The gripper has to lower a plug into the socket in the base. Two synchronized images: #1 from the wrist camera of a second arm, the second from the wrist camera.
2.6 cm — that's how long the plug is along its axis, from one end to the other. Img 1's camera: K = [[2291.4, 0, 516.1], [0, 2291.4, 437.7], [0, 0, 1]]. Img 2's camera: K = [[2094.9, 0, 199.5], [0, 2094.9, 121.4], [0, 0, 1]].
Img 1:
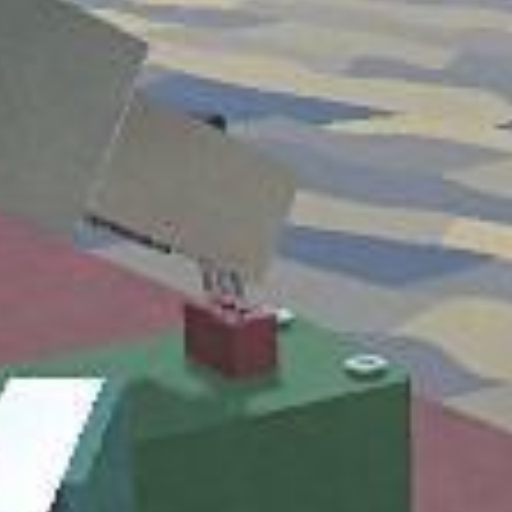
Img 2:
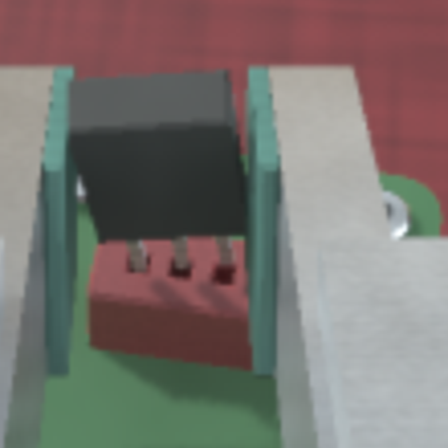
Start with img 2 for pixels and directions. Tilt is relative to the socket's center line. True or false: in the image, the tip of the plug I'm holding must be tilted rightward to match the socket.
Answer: False

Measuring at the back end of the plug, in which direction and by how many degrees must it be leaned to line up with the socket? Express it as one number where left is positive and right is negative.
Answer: -6°

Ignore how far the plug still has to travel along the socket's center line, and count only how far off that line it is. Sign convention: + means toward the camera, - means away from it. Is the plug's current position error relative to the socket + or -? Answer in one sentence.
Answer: The error is +.

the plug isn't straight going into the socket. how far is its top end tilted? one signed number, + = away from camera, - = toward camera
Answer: -7°

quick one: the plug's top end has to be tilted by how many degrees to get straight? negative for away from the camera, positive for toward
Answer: -7°

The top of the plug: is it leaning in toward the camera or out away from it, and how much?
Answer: In toward the camera, 7 degrees

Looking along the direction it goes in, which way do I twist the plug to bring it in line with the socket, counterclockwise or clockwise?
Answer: Twist it 9° clockwise.

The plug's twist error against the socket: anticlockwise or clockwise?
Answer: The twist error is anticlockwise.
